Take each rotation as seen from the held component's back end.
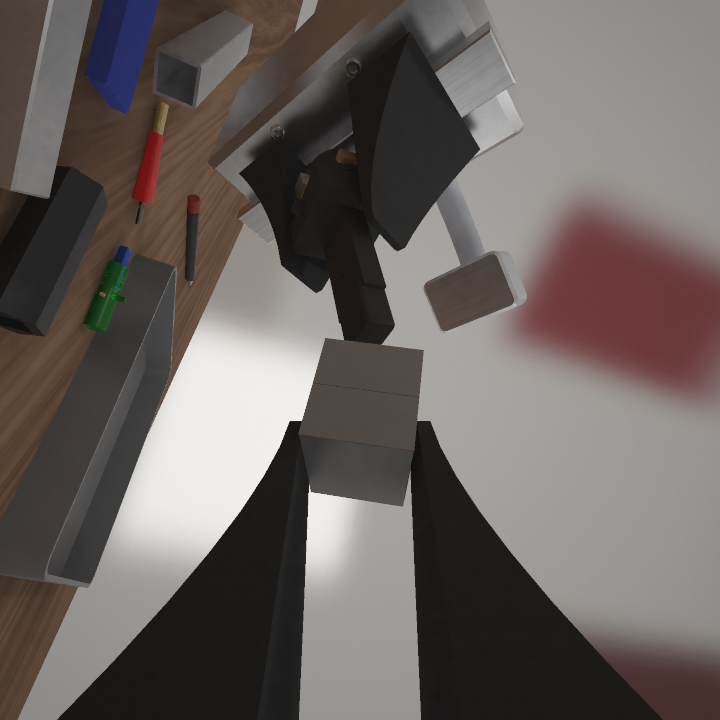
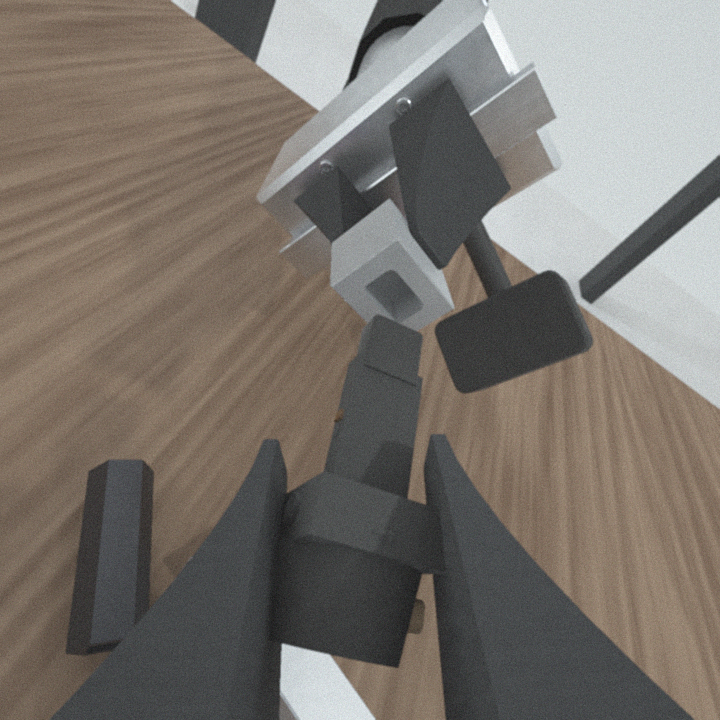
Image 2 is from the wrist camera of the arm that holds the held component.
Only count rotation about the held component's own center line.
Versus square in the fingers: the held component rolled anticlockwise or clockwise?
Clockwise
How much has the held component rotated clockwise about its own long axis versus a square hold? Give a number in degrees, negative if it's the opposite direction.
25
